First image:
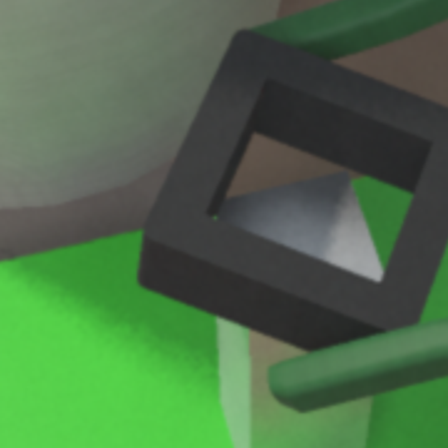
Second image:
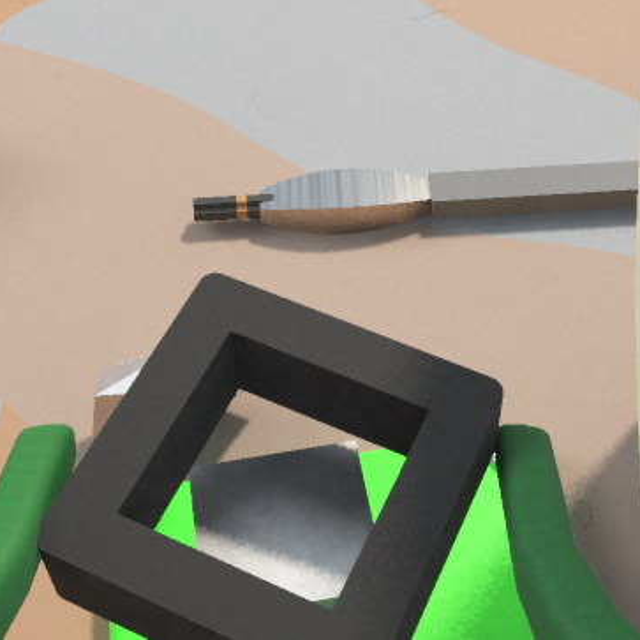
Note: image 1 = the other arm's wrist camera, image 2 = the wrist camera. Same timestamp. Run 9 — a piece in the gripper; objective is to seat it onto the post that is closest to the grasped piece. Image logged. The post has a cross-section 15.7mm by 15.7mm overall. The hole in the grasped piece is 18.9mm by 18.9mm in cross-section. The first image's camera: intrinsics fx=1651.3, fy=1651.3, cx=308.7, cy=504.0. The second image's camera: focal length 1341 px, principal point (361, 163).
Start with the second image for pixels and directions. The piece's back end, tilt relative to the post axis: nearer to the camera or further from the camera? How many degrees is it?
8° nearer

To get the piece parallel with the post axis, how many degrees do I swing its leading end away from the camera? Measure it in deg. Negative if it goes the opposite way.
-8

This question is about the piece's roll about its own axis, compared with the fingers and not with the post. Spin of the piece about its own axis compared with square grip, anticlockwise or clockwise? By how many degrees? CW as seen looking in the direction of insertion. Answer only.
25° clockwise

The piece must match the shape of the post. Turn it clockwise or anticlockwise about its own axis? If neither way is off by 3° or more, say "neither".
Anticlockwise

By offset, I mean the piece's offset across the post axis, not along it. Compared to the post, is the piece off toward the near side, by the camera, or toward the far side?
Toward the near side, 0.8 mm.
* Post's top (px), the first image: (299, 244)
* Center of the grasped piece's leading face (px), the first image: (306, 229)
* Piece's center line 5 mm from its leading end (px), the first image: (314, 202)
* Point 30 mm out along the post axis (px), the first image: (306, 76)
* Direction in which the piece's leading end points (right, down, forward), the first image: [-0.17, 0.40, 0.90]
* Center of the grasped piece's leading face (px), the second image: (283, 513)
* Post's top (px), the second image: (283, 525)
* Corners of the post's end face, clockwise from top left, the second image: (188, 467), (355, 440), (387, 587), (203, 620)
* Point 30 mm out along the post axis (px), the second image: (258, 292)
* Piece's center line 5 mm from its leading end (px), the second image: (280, 486)
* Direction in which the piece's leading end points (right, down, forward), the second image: [0.01, 0.65, 0.76]
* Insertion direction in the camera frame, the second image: [0.03, 0.75, 0.66]
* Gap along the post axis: 2.8 mm
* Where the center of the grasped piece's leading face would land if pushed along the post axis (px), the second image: (285, 532)
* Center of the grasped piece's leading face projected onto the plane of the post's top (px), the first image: (305, 242)
